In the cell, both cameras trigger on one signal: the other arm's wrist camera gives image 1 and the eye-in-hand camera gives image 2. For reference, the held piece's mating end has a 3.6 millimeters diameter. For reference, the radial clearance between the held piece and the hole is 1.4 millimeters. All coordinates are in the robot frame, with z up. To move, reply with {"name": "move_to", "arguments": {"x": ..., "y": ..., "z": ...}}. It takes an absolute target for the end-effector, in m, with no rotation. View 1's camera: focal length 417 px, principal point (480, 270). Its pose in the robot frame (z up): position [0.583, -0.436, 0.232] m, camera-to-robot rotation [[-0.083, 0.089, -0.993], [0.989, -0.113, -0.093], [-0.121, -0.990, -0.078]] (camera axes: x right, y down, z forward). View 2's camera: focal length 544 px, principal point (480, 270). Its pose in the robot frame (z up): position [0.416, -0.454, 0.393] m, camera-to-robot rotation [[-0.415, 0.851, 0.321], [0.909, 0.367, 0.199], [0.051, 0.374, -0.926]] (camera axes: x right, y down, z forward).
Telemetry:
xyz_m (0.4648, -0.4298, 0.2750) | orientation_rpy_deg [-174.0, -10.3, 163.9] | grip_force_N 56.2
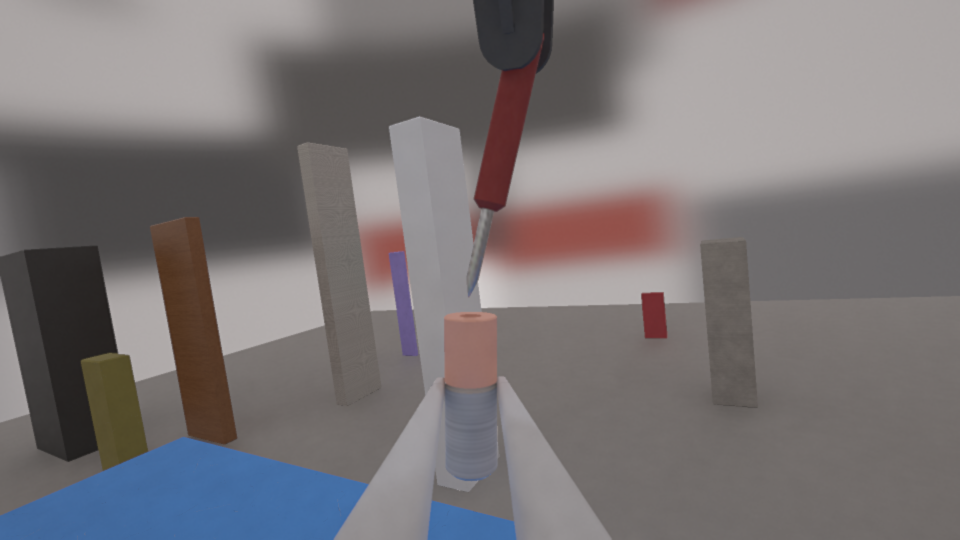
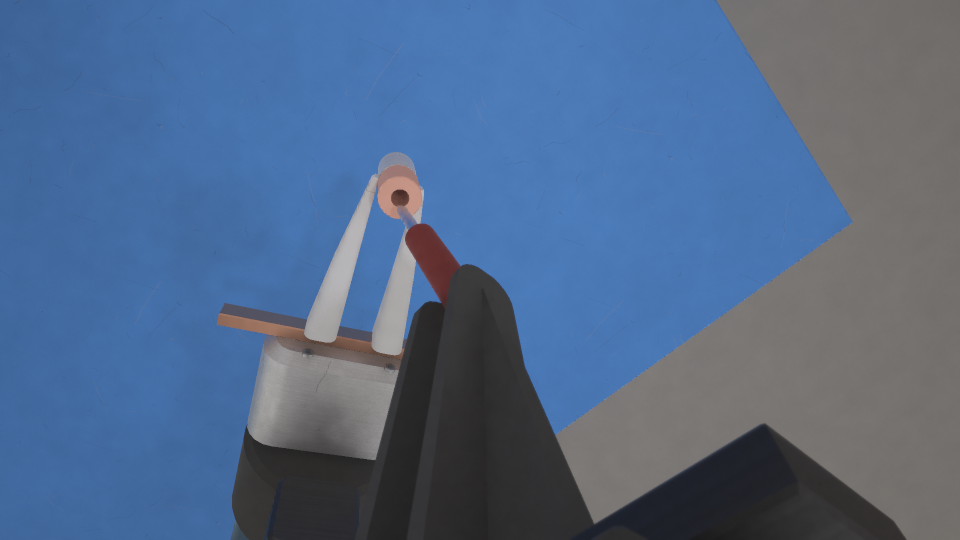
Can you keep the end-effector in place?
{"name": "move_to", "arguments": {"x": 0.4648, "y": -0.4298, "z": 0.2750}}
